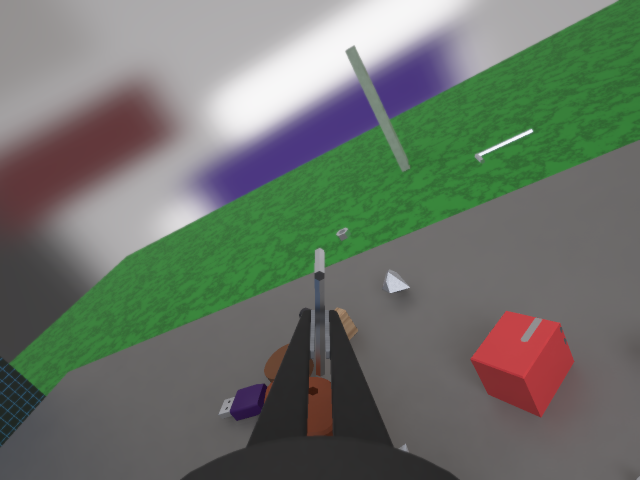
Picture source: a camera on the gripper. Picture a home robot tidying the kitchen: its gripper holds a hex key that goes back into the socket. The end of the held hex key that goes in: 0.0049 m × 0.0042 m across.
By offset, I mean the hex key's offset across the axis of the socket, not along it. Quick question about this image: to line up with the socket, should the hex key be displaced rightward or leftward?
It should be displaced leftward.
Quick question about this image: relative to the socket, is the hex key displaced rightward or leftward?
It's displaced rightward.
